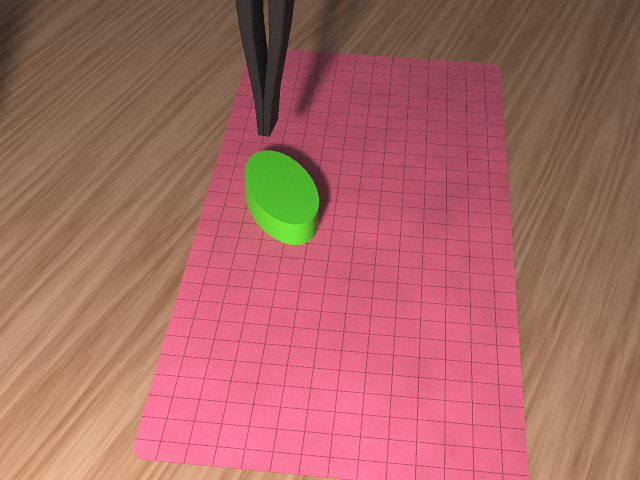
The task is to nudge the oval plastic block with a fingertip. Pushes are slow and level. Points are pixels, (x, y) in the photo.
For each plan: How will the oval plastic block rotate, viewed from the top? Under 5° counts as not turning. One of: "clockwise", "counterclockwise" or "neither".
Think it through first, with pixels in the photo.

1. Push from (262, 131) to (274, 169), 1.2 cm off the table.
Center of mass: (281, 196)
The line of the push goes through the center of mass.
That leaves almost no lever to turn it.
Answer: neither
